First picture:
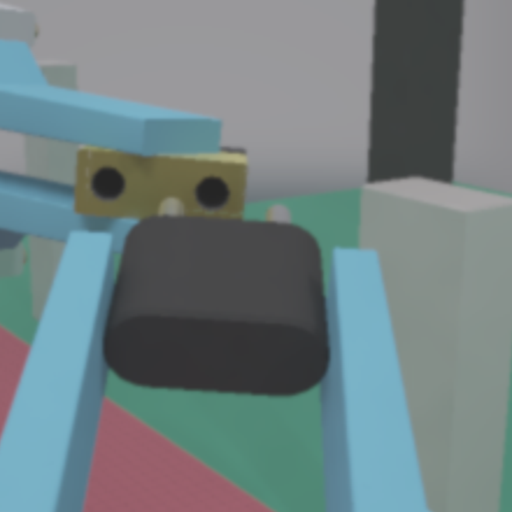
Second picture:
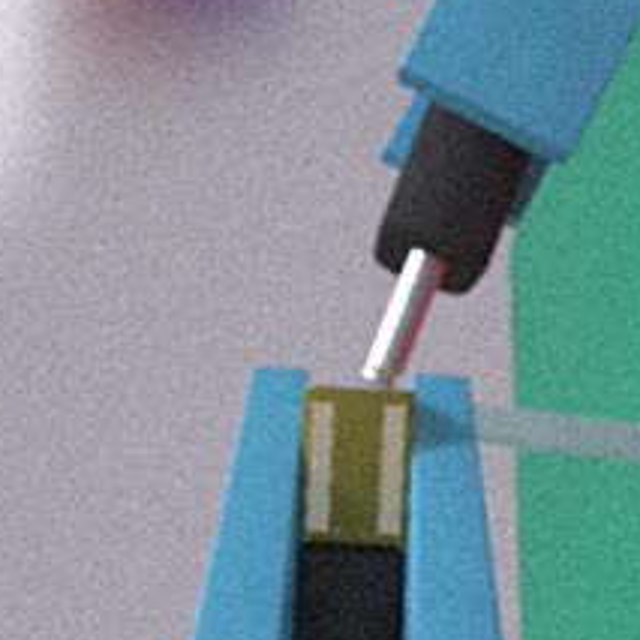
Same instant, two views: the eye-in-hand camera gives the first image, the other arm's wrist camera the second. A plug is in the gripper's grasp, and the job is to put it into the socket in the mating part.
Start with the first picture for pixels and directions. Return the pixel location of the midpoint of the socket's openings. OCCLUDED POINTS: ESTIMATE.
(160, 188)
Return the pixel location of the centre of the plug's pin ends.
(225, 211)
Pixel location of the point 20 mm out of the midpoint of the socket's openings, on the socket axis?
(151, 204)
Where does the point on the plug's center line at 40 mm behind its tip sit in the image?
(216, 334)
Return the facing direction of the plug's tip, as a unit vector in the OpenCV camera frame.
[0.06, -0.53, 0.85]
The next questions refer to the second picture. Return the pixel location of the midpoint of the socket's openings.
(359, 396)
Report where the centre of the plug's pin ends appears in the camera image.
(379, 380)
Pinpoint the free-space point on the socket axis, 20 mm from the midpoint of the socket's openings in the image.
(367, 228)
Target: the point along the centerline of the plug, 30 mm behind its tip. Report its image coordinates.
(466, 160)
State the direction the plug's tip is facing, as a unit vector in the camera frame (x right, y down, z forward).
[-0.37, 0.93, -0.02]
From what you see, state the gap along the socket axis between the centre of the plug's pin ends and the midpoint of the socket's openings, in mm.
3 mm
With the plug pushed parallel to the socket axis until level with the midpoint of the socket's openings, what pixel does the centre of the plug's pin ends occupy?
(378, 403)
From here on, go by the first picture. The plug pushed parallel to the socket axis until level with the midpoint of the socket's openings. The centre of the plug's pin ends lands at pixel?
(225, 208)
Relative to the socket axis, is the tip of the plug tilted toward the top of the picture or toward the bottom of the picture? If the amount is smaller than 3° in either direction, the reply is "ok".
up
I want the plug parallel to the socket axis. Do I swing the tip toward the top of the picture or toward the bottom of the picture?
down
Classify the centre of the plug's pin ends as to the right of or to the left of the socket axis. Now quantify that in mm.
right, 12 mm
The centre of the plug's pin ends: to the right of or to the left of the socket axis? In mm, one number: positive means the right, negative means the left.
12
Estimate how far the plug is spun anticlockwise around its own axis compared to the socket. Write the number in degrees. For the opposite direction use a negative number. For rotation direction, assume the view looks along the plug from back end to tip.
1
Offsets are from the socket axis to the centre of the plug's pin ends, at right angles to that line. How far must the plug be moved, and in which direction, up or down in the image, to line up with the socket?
4 mm up
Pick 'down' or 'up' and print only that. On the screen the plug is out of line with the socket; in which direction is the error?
down
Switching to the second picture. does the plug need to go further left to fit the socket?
yes
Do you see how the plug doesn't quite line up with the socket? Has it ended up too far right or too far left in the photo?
It's ended up too far right.
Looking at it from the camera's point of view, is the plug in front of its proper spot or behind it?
behind
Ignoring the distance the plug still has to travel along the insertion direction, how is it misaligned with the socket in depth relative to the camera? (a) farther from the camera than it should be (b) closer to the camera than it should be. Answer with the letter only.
a
